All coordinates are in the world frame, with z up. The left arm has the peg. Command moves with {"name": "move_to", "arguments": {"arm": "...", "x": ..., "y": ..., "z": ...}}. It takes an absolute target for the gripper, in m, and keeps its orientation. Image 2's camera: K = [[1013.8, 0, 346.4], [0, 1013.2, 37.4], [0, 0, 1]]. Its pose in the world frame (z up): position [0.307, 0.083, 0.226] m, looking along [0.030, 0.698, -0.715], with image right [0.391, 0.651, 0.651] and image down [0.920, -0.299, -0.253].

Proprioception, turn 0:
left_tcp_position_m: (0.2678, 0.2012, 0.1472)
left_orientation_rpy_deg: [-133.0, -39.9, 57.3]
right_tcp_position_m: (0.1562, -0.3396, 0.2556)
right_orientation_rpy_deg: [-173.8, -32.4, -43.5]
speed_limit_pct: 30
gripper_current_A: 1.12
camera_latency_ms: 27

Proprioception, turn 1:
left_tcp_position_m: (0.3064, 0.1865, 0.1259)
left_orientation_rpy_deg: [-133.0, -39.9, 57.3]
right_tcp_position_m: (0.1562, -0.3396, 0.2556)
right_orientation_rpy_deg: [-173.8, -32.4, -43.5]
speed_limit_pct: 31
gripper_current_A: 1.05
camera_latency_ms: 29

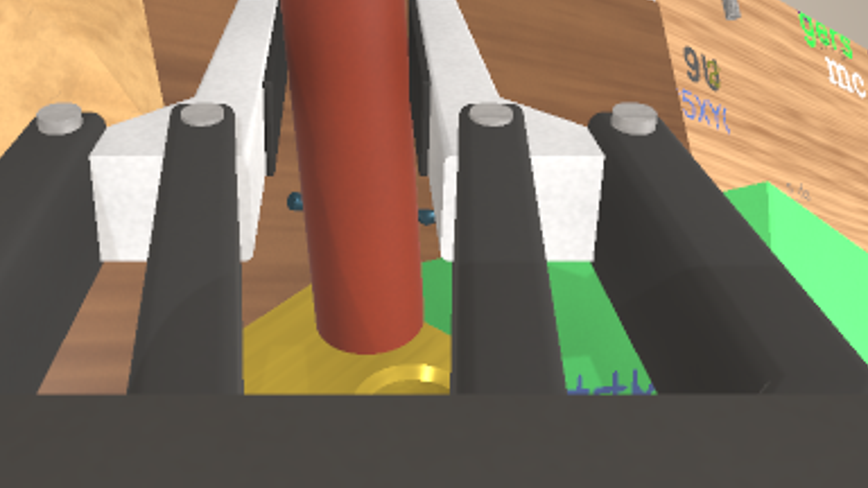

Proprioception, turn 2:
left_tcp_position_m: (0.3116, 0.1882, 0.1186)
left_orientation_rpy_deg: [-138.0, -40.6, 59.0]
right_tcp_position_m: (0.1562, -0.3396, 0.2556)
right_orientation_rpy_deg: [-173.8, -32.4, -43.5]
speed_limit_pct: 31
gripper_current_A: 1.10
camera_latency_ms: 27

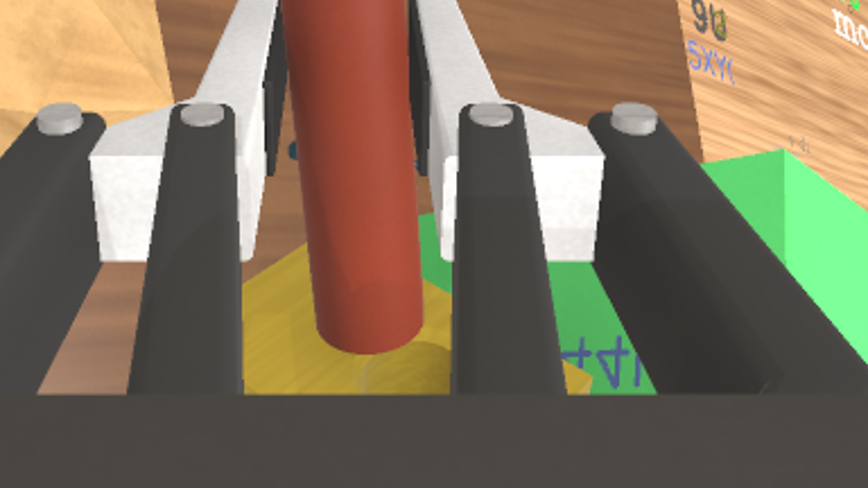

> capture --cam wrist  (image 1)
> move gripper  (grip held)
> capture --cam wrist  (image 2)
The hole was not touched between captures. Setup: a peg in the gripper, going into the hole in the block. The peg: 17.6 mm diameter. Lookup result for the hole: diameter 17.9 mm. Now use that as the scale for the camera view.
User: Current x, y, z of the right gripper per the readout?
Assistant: (0.1562, -0.3396, 0.2556)
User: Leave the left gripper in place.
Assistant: {"name": "move_to", "arguments": {"arm": "left", "x": 0.3116, "y": 0.1882, "z": 0.1186}}
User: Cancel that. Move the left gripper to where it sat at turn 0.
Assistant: {"name": "move_to", "arguments": {"arm": "left", "x": 0.2678, "y": 0.2012, "z": 0.1472}}
